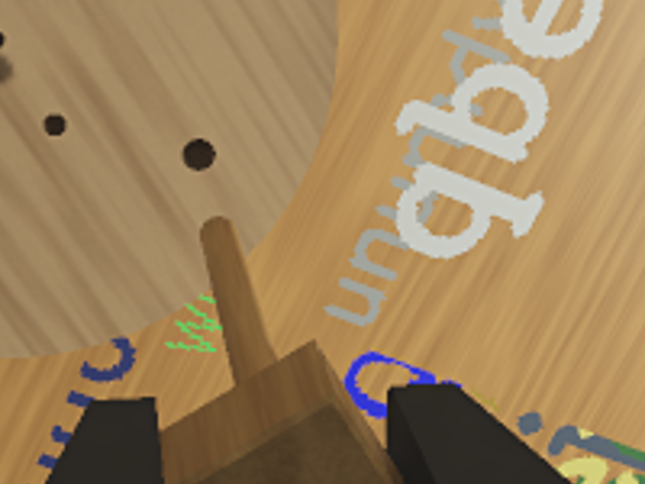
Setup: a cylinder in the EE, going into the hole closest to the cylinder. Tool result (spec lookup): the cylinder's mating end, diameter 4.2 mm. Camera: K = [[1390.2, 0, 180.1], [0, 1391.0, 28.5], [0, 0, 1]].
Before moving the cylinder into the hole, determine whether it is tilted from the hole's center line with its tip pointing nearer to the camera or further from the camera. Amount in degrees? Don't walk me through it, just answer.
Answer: 6 degrees further
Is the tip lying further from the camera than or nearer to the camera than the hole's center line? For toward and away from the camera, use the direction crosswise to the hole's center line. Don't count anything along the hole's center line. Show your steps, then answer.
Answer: Tip at (218, 233), hole at (198, 154)
Gap along the axis ≈ 29.6 mm
Pushed straight in, it lands at (198, 138)
Its miss has a component of 16.0 px nearer to the camera
Scale that way ≈ 6.91 px/mm
Offset = 16.0 / 6.91 = 2.3 mm
Answer: nearer
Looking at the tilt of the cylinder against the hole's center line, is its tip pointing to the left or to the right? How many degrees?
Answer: 1 degree left
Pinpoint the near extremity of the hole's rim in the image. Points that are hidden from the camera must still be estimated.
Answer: (195, 139)
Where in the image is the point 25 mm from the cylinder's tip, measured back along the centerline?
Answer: (241, 319)
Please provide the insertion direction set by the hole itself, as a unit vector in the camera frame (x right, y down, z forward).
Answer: [-0.06, -0.29, 0.95]
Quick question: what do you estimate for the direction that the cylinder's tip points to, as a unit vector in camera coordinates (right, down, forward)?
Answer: [-0.06, -0.19, 0.98]
